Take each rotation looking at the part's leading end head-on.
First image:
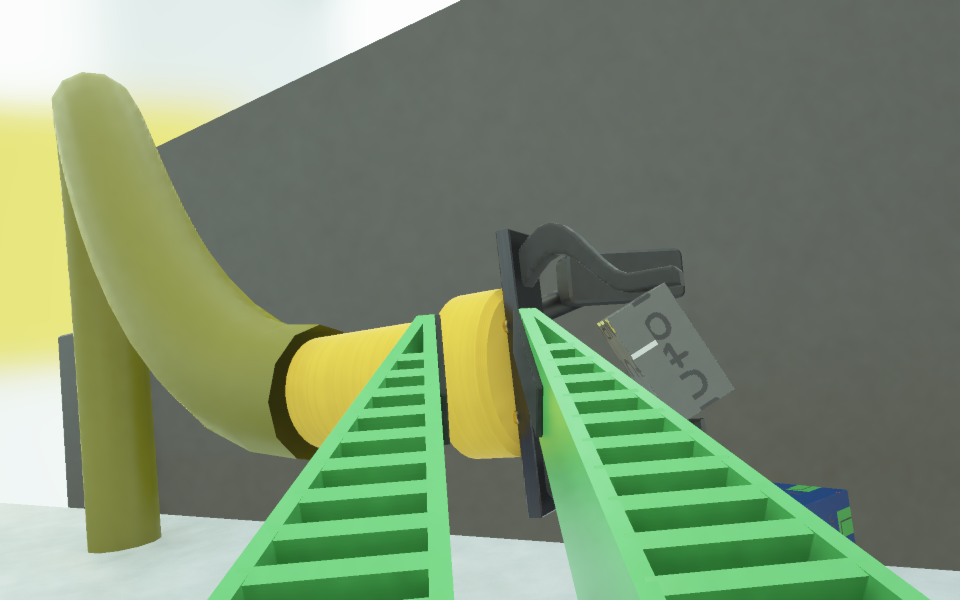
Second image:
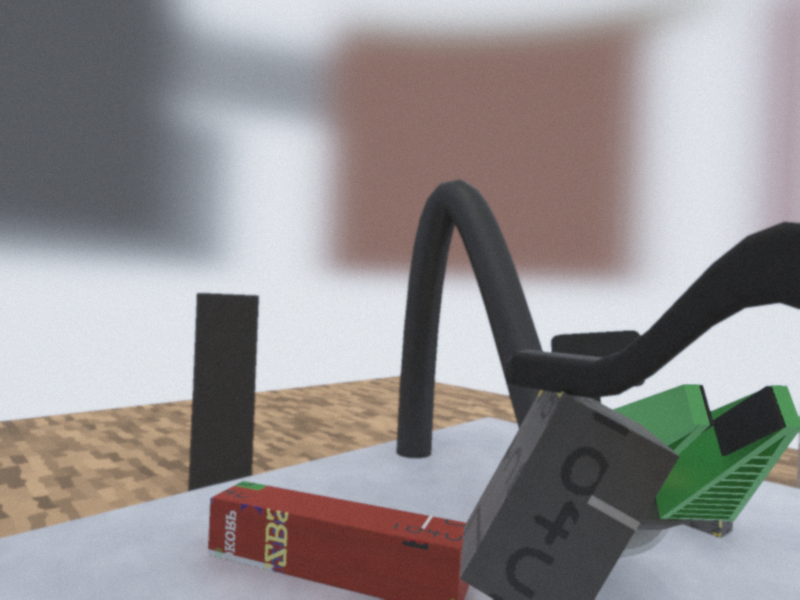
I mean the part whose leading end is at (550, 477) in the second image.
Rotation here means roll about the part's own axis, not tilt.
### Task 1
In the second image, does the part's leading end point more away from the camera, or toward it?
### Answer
Away
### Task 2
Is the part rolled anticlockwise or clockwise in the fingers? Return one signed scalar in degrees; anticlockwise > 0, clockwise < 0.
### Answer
26
